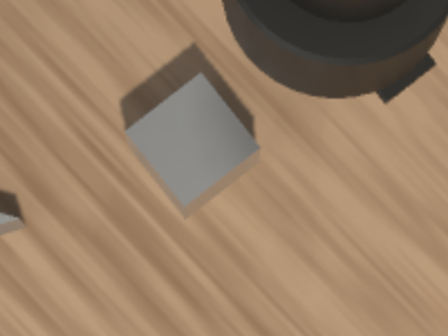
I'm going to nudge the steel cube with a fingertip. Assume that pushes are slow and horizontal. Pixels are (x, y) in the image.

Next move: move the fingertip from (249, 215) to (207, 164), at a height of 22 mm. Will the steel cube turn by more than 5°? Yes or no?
No
